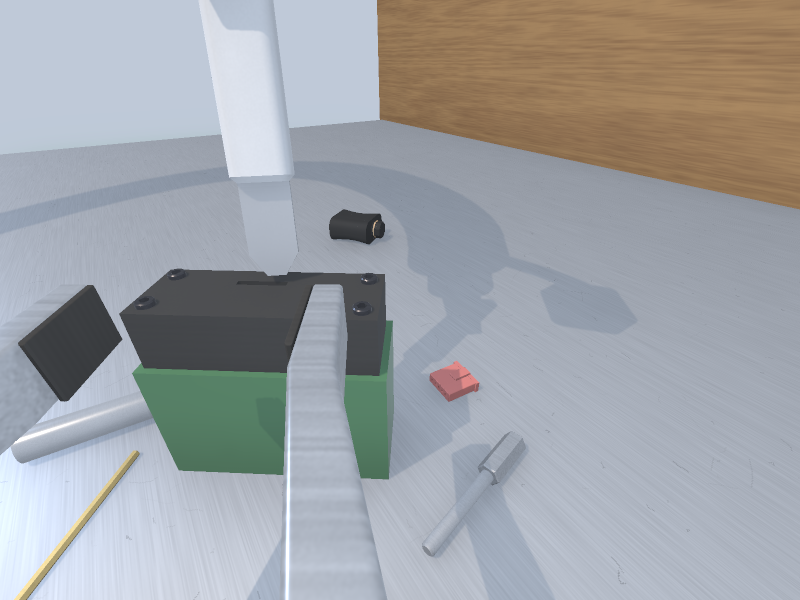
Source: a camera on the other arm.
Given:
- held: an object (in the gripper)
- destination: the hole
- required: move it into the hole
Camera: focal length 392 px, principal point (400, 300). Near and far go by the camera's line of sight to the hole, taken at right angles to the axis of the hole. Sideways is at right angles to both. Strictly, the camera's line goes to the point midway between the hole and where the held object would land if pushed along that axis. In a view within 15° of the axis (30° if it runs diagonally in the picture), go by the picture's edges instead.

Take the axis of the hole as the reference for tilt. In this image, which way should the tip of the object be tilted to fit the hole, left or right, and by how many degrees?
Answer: Right, 2 degrees
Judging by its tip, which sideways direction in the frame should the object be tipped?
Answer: Right
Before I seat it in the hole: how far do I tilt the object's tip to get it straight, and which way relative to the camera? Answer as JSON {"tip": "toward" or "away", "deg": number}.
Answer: {"tip": "away", "deg": 14}
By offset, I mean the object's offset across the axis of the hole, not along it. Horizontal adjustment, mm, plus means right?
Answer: -5.8 mm
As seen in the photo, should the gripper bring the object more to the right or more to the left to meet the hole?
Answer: It should bring it more to the left.
